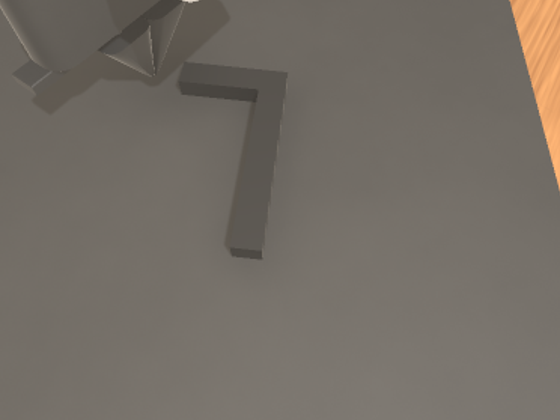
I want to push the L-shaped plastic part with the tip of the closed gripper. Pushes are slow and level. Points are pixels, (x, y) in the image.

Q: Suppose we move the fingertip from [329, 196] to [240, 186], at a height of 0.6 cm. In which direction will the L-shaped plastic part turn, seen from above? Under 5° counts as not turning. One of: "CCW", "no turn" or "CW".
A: CW

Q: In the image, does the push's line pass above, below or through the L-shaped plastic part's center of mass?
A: Below it

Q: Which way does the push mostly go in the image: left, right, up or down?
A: left
